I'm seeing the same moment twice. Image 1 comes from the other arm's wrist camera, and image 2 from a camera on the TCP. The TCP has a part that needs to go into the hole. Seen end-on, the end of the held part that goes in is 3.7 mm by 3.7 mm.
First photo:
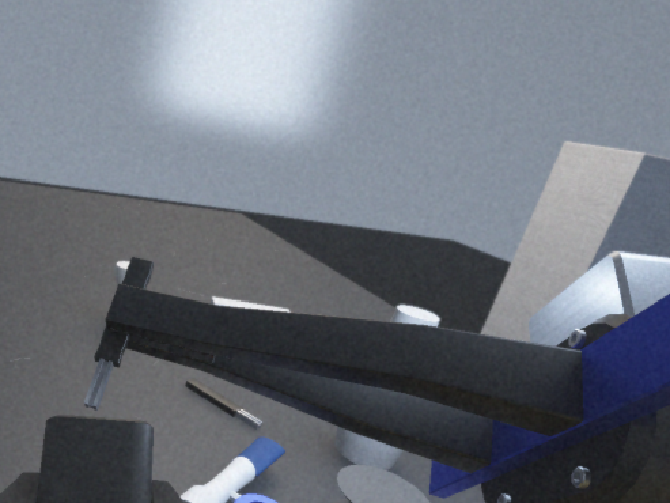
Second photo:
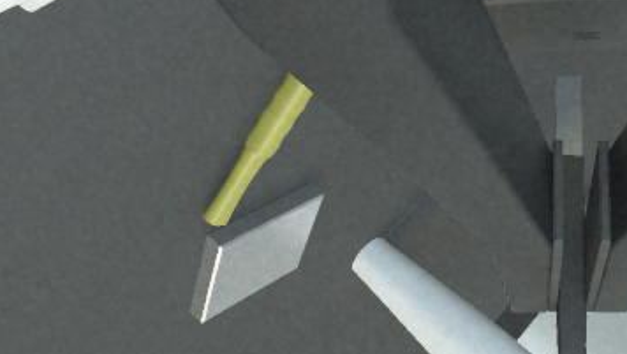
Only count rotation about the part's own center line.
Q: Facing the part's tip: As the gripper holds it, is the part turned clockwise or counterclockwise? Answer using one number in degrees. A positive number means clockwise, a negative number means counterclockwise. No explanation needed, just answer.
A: 0
